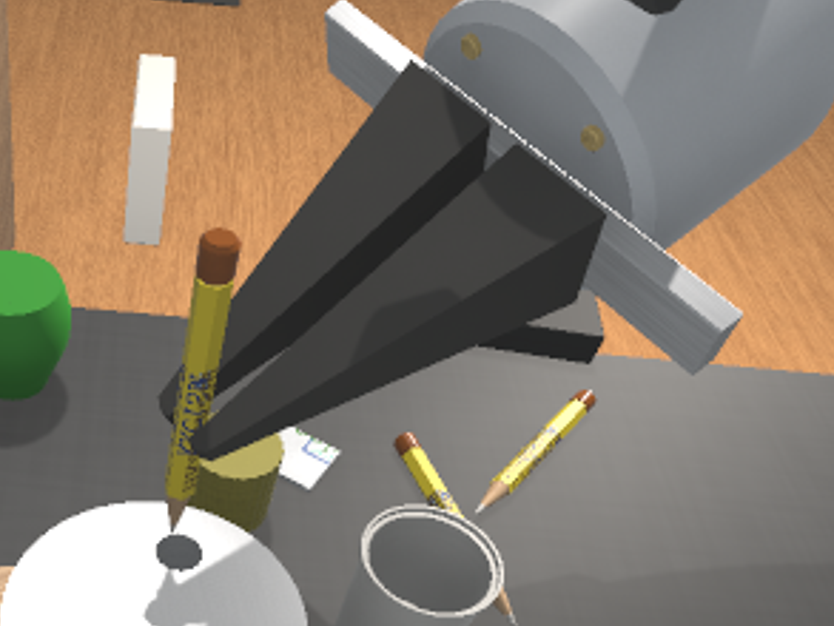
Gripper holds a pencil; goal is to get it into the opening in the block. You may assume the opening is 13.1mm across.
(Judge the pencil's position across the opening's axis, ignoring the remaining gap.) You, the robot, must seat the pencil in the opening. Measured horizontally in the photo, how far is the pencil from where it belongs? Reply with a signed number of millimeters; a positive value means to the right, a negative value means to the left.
-2.7 mm

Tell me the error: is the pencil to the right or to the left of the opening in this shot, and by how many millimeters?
To the left, 2.7 millimeters
